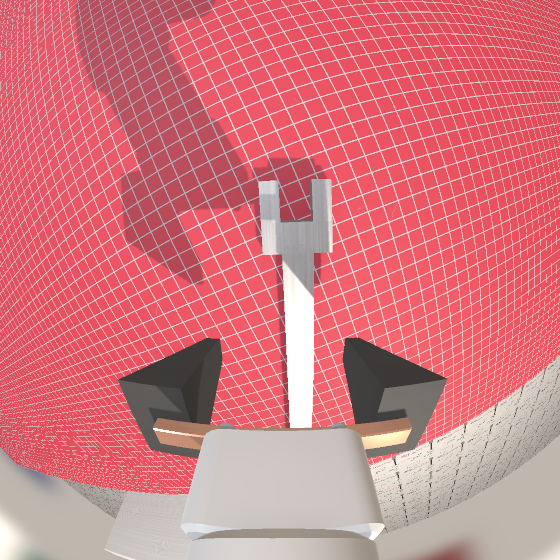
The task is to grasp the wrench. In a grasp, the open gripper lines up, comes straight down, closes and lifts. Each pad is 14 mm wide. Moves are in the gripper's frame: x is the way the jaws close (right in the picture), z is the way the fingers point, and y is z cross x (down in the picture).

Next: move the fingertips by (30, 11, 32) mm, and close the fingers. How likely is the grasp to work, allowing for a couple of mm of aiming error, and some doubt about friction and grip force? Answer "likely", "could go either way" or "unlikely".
likely

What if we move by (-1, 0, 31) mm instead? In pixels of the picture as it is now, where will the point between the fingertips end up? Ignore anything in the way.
(280, 322)

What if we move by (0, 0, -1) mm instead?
(282, 351)

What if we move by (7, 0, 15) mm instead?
(295, 335)

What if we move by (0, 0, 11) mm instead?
(282, 339)

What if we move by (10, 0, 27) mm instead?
(300, 325)

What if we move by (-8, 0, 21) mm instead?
(269, 330)
